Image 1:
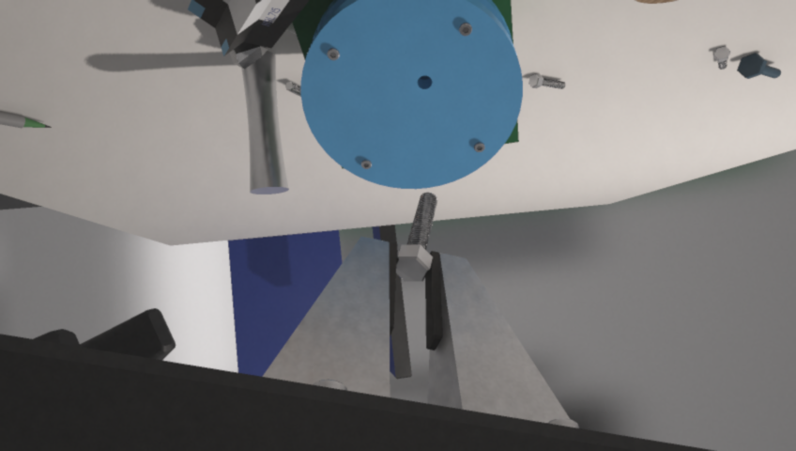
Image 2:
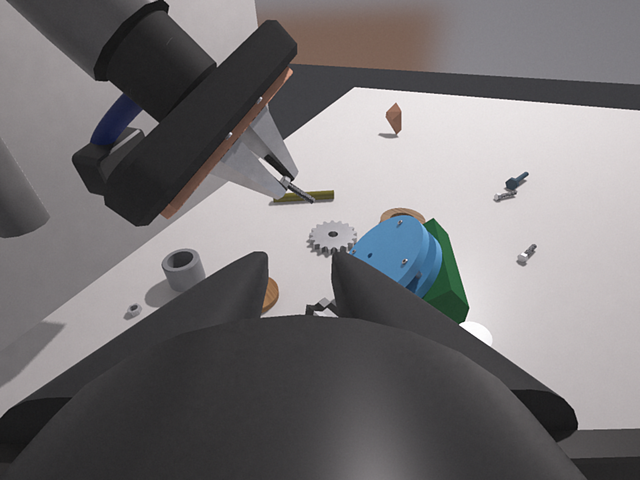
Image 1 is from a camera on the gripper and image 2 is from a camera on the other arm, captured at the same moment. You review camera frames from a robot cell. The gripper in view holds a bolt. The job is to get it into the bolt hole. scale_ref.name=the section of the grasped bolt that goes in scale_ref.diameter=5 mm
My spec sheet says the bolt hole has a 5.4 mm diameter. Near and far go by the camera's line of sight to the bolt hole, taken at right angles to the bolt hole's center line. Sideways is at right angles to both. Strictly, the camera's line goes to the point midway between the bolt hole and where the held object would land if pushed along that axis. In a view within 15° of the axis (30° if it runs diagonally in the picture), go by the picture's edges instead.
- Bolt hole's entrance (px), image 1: [424, 82]
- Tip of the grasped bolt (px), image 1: [428, 199]
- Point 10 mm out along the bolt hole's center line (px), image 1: [424, 96]
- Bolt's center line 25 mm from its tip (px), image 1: [412, 262]
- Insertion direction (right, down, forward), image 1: [0.03, -0.68, 0.74]
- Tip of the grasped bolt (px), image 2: [312, 201]
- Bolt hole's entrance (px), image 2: [369, 255]
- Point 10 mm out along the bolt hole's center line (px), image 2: [361, 247]
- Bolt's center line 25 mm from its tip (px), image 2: [284, 182]
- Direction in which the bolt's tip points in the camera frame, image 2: [0.76, 0.46, 0.46]
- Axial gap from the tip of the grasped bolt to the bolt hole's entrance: 64.8 mm
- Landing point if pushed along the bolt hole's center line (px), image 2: [370, 254]
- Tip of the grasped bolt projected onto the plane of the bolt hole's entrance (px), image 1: [426, 84]
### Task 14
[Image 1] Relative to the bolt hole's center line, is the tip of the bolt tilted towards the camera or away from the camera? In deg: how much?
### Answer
Away, 4 deg
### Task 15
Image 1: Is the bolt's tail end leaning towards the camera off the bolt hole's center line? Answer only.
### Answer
Yes
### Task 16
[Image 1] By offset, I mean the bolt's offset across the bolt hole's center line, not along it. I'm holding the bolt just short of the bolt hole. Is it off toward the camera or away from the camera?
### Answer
It's off away from the camera.
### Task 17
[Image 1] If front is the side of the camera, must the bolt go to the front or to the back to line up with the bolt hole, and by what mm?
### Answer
To the front, 0.7 mm.
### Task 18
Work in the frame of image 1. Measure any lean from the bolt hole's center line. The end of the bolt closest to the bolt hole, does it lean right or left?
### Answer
It leans right.
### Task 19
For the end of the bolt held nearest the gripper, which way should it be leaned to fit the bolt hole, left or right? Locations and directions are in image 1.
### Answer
right
